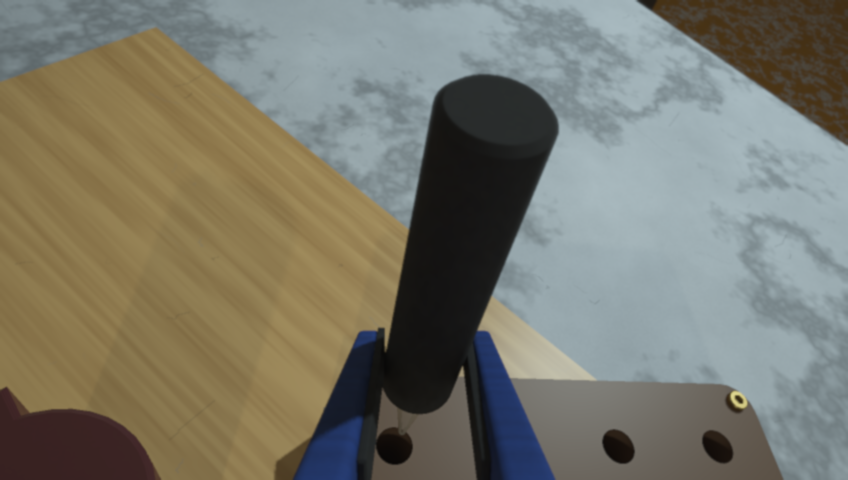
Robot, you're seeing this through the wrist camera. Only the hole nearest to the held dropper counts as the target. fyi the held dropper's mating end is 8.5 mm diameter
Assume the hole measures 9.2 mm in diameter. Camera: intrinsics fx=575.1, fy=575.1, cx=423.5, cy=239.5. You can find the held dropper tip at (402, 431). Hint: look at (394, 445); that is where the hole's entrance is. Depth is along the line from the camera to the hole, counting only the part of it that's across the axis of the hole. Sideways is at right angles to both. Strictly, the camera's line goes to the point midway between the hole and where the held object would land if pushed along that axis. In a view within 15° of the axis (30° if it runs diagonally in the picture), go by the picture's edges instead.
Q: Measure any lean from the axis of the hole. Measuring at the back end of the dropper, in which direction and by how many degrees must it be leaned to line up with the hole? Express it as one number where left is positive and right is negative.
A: -4°
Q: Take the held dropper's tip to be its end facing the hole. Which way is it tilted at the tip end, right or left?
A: right
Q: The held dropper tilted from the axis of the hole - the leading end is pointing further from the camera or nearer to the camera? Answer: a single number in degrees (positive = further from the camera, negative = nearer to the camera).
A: 0
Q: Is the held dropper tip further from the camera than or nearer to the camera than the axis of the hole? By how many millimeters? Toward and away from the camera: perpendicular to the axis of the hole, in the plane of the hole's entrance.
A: 0.1 mm nearer
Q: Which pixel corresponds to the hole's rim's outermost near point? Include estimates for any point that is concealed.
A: (385, 462)
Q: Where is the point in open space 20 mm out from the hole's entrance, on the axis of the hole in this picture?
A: (409, 416)
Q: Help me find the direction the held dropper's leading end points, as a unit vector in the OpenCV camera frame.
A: [-0.14, 0.63, 0.76]
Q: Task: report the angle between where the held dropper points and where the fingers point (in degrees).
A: 59
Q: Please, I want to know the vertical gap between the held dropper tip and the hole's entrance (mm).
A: 10.6
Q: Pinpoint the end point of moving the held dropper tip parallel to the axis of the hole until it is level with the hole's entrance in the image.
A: (394, 446)
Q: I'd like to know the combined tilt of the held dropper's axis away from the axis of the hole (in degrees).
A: 4
